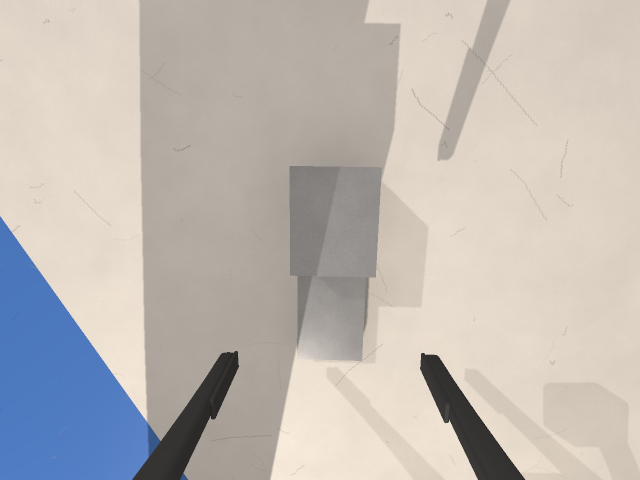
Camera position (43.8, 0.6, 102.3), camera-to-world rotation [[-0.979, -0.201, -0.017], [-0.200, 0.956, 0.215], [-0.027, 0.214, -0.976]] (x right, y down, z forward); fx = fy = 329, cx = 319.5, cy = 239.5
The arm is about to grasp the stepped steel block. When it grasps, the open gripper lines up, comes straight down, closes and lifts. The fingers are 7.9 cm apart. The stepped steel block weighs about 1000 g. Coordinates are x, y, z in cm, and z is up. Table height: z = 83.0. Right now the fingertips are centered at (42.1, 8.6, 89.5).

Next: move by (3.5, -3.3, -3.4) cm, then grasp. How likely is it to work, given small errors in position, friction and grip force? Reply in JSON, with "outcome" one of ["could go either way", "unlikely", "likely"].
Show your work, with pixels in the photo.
Open fingertips: (197, 251) and (351, 251)
Their height above the table: 3.1 cm
Way in: a finger hits the stepped steel block at (357, 254).
Answer: {"outcome": "unlikely"}

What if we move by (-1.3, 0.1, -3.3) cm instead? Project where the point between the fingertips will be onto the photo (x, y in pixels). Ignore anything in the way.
(352, 330)

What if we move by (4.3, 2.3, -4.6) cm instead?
(248, 334)
